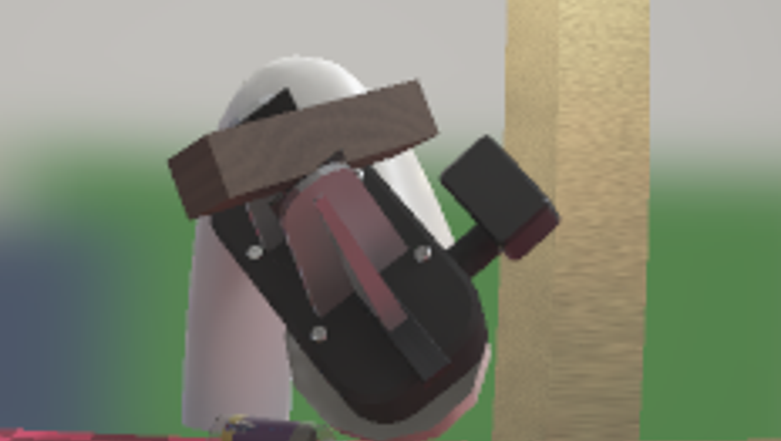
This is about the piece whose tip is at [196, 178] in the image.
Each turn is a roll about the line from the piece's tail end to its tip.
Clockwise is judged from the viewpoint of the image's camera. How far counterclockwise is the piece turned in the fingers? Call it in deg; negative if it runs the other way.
-29
